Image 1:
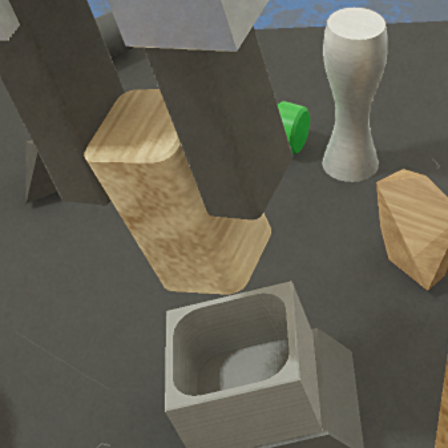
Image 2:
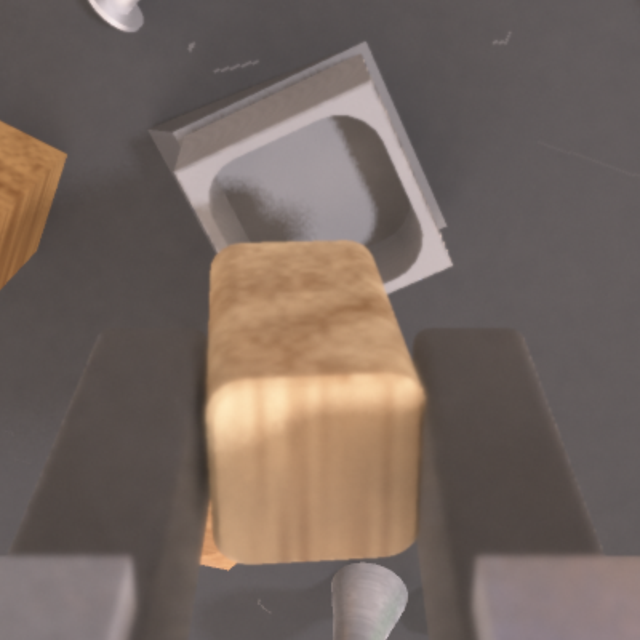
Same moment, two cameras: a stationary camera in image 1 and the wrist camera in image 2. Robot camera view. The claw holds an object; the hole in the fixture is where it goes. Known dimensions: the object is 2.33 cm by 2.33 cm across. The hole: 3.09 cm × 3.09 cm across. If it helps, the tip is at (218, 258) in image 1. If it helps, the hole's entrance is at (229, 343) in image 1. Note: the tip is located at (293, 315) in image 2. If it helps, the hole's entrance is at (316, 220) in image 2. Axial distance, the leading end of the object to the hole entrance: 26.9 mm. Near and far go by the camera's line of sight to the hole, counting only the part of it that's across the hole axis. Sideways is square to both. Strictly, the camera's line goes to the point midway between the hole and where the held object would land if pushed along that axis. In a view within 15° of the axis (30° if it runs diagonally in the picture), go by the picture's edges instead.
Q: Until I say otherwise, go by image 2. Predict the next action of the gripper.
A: Swing the object's tail end 3° left, pivoting on its tip. Roll it 25° counterclockwise, as seen from its tail end. Shift the object 4.5 mm right and 4.6 mm toward the camera. Then slide it straight in.
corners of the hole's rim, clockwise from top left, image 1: (173, 314), (284, 287), (291, 374), (172, 402)
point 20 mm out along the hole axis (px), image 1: (204, 290)
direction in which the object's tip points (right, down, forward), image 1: [0.27, 0.62, 0.74]
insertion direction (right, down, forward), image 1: [0.22, 0.63, 0.74]
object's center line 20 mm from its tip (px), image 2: (302, 377)
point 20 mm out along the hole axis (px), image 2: (321, 266)
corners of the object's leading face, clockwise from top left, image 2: (215, 247), (368, 242), (366, 379), (221, 385)
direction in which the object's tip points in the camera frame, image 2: [-0.09, -0.40, 0.91]
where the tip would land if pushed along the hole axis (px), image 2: (291, 247)
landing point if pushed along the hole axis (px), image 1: (251, 330)
